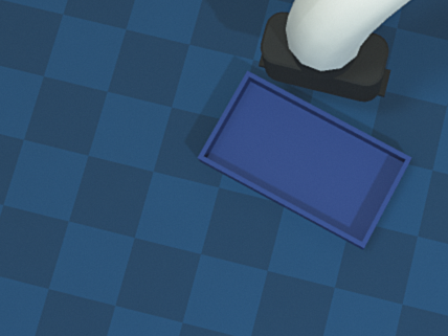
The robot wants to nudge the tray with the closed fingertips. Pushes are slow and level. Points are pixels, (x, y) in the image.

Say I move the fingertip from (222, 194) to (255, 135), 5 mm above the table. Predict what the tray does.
It slides, and turns clockwise by about 25° (seen from above).
